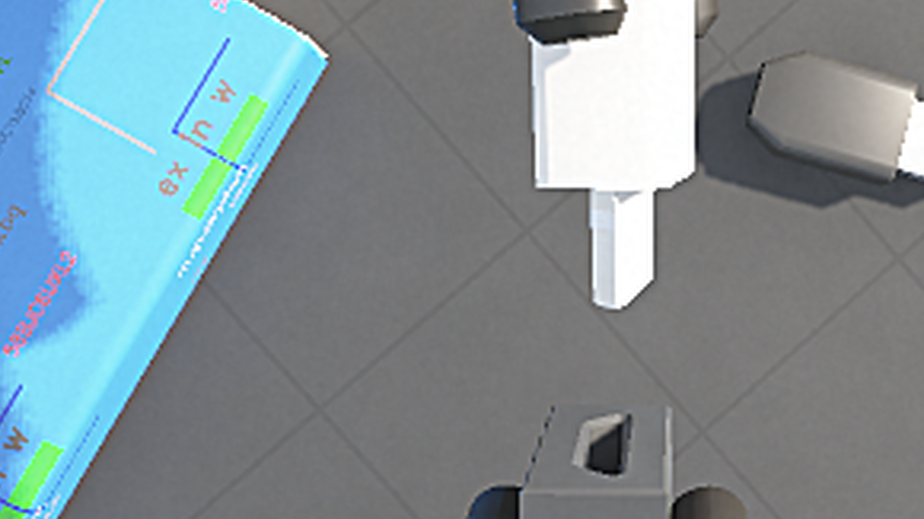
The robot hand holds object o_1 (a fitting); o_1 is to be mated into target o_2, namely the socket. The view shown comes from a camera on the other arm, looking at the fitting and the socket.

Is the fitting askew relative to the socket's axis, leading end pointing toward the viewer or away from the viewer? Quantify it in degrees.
0 degrees
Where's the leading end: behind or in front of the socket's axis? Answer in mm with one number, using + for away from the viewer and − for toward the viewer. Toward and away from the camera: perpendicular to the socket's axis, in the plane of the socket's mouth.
12.1
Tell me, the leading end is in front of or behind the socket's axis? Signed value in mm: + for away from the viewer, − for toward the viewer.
12.1
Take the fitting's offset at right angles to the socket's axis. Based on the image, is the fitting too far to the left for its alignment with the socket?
No
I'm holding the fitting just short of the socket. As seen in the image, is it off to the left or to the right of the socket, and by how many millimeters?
To the right, 1.9 mm
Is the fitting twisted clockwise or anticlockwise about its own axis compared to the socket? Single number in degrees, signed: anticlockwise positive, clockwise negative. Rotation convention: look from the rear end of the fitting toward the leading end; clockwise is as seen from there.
-9
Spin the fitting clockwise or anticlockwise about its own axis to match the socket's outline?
anticlockwise
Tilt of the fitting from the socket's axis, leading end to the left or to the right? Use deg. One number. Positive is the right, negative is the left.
1
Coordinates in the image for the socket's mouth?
x=603, y=442
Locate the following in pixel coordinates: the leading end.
x=621, y=292
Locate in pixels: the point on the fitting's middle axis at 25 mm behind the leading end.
x=616, y=44
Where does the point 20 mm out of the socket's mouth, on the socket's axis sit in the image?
x=602, y=234
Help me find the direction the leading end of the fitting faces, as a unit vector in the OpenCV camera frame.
[0.01, 0.98, 0.20]
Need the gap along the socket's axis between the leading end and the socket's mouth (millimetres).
12.2 mm
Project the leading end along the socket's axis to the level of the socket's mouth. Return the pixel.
x=622, y=407
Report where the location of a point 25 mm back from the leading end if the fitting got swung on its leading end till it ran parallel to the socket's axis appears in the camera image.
x=621, y=44
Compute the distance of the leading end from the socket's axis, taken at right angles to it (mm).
12.2 mm
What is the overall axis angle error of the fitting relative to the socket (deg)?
1 degree
